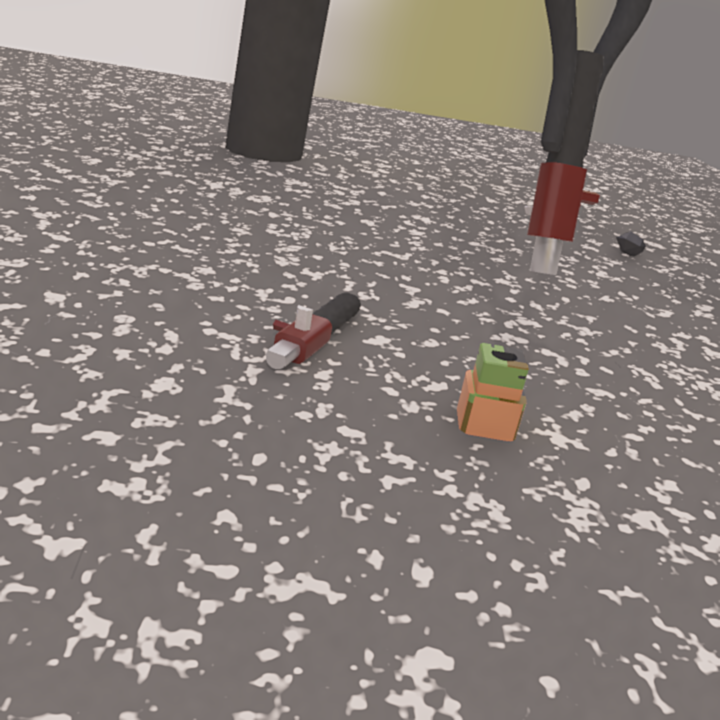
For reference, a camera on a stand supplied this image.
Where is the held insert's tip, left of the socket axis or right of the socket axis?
right
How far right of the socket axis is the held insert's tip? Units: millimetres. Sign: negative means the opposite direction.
4
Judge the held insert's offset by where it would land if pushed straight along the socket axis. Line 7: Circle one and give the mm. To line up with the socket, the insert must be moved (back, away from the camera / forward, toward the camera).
Forward, toward the camera, 2 mm
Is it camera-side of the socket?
No.
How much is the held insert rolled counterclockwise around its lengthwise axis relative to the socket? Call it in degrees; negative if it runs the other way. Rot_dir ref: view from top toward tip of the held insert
21
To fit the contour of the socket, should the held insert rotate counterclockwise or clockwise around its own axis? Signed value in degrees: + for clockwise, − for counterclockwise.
21
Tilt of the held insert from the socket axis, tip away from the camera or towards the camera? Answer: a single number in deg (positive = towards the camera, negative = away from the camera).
16
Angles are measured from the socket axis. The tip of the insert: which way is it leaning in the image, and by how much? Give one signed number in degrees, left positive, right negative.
-5°
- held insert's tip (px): [543, 272]
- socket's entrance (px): [504, 355]
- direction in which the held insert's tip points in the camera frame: [-0.15, 0.97, 0.17]
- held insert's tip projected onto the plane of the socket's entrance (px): [519, 356]
